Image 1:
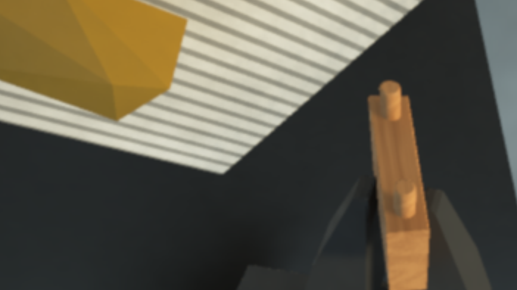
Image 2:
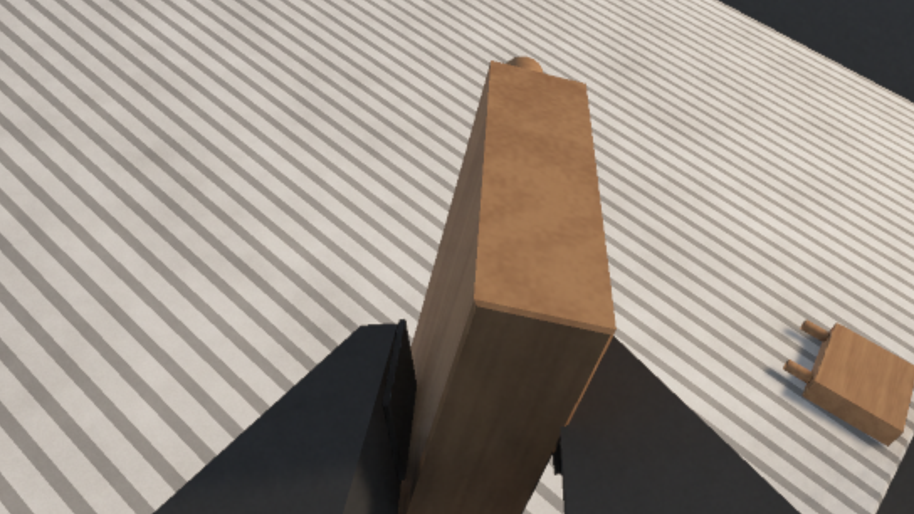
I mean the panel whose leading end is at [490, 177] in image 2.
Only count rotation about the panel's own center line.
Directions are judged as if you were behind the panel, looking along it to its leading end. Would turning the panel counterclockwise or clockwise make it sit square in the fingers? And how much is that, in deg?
counterclockwise, 20°
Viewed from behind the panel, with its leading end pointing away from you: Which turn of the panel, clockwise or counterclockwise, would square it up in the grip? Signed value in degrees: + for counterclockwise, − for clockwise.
20
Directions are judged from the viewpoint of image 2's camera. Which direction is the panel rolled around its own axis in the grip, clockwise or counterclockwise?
clockwise
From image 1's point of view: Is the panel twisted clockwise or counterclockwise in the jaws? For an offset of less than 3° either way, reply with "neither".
counterclockwise
